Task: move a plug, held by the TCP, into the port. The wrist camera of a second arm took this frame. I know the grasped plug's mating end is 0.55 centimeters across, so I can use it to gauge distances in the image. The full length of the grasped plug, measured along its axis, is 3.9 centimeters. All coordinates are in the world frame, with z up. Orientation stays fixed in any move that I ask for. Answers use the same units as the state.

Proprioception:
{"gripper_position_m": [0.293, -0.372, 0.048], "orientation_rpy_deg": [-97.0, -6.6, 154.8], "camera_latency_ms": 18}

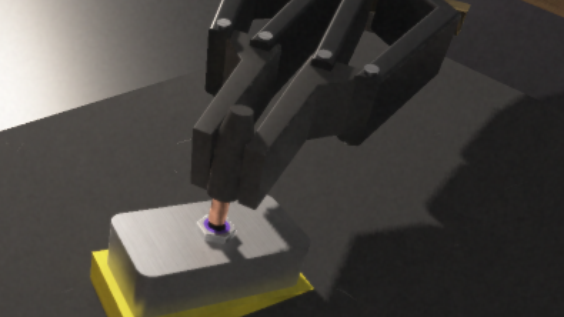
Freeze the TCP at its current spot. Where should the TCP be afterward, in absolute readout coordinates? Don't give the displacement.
[0.293, -0.372, 0.048]
